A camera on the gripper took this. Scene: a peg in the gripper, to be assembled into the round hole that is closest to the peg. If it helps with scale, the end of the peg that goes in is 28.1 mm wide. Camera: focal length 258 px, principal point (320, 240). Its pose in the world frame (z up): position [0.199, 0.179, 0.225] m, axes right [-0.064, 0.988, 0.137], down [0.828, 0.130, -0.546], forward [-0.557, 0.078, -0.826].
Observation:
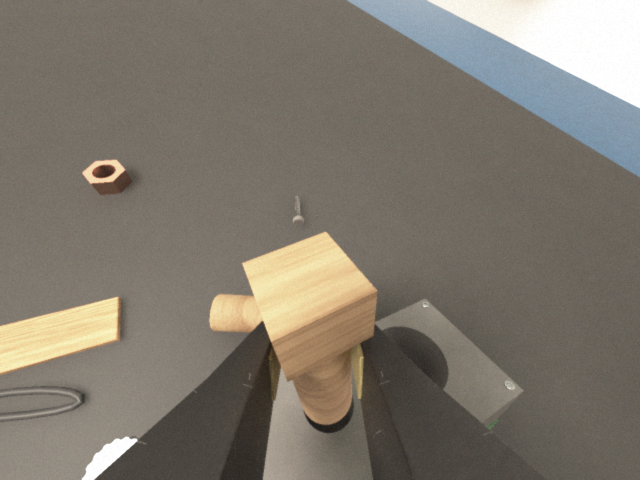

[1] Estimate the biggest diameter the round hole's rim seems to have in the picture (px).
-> 56 px

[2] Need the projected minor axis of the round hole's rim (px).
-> 51 px

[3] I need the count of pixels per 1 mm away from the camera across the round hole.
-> 1.9

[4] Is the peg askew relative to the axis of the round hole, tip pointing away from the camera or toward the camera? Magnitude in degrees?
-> away, 4°

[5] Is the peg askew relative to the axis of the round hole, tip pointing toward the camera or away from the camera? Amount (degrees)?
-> away, 4°

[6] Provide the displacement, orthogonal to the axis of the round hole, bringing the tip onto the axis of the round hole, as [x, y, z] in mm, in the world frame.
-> [0.1, 1.0, 0.2]

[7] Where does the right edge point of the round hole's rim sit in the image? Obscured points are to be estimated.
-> (353, 402)

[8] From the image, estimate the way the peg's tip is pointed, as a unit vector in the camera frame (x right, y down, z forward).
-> [0.08, 0.76, 0.64]

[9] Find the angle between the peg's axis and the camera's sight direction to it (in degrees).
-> 19°

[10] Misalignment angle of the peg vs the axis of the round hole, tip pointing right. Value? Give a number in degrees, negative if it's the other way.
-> +3

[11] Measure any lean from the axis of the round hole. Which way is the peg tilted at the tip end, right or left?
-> Right

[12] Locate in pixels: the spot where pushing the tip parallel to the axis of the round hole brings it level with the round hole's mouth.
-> (326, 402)

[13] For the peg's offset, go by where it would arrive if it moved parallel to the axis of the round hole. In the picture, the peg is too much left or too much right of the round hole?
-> Too much left

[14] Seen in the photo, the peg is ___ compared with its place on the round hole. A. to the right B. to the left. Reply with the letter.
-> B

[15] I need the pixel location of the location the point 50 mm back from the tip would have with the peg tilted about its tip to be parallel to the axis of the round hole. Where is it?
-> (324, 344)

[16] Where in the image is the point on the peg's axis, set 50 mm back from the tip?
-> (318, 351)

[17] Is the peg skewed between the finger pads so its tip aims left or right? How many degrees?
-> right, 5°

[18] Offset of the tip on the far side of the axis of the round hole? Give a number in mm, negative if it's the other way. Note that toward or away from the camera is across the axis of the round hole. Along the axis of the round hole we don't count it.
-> +0.2

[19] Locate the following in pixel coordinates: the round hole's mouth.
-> (328, 402)

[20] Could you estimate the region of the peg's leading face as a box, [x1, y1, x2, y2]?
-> [304, 372, 348, 420]

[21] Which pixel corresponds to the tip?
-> (326, 395)
